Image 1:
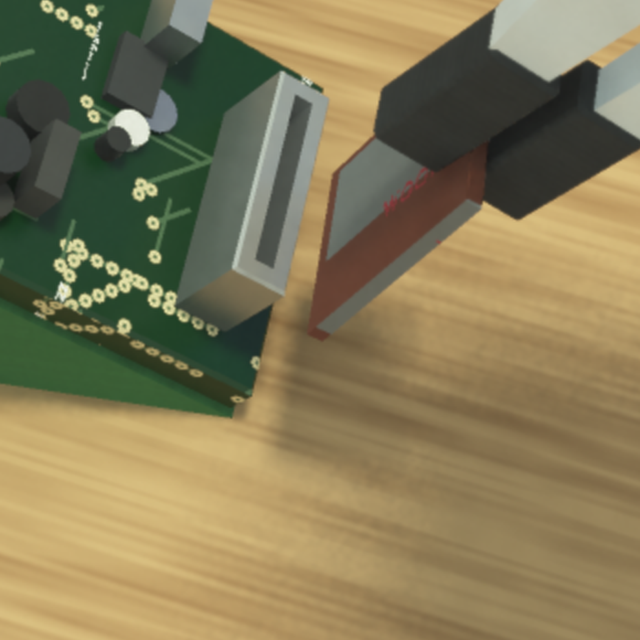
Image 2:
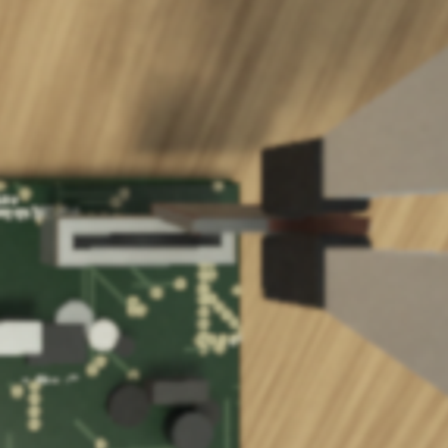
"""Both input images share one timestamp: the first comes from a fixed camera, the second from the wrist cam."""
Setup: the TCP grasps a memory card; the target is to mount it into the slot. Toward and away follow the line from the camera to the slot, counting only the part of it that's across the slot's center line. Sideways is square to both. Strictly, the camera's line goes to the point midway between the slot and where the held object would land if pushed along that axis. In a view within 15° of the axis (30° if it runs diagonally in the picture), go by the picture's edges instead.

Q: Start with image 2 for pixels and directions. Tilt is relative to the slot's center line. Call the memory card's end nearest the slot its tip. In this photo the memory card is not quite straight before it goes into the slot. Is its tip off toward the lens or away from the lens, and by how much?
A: Away from the lens, 6.5°
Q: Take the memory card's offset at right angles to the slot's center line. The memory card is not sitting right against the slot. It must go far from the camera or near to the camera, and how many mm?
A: Near to the camera, by 11 mm.
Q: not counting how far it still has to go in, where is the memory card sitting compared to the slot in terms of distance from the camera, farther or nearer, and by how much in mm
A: farther, 11 mm
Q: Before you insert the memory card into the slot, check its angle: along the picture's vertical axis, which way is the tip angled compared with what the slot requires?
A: Up
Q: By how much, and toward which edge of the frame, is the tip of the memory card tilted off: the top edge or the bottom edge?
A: 4.0° toward the top edge
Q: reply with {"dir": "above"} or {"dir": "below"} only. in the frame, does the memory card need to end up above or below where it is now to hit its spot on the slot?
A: {"dir": "below"}
